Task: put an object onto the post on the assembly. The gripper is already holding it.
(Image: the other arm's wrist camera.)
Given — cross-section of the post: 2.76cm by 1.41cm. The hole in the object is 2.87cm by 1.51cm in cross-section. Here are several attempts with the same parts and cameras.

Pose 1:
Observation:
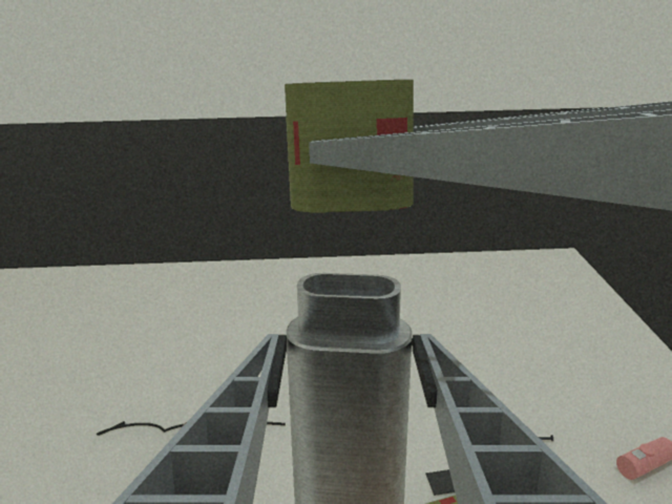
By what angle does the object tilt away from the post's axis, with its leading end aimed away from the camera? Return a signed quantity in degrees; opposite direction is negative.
-8
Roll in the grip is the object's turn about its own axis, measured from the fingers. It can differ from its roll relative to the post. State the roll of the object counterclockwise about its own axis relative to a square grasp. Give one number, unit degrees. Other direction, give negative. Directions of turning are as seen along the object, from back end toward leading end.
20

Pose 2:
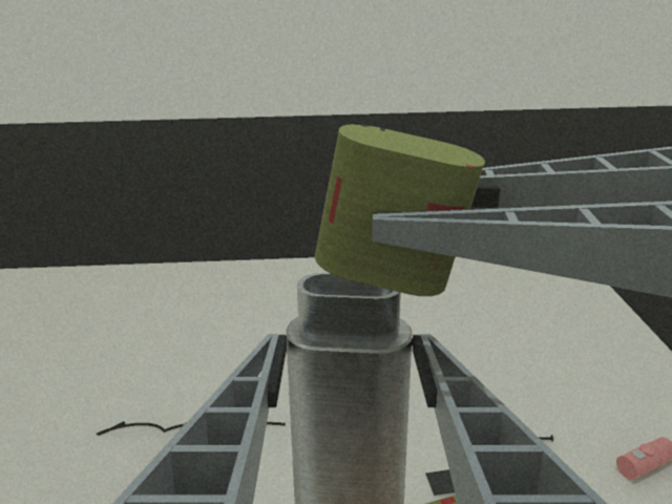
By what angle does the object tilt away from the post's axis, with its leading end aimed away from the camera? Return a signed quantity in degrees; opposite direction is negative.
2
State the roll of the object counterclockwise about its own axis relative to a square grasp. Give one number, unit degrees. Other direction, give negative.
-3

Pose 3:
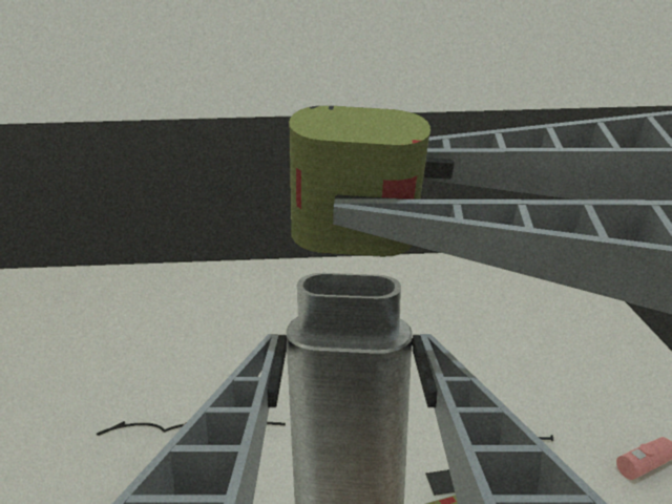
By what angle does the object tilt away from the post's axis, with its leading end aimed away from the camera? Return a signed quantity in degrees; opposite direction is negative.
15
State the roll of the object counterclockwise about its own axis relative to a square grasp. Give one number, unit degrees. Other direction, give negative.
0

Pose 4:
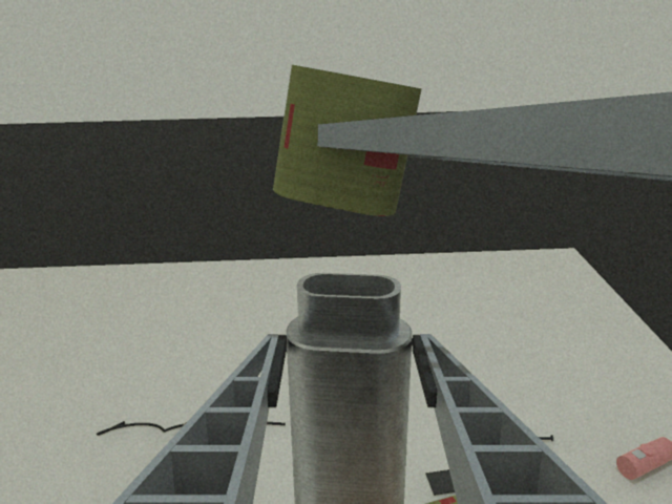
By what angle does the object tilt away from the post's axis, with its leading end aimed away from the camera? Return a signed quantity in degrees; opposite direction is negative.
-6
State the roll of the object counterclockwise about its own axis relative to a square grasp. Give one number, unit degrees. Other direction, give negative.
2
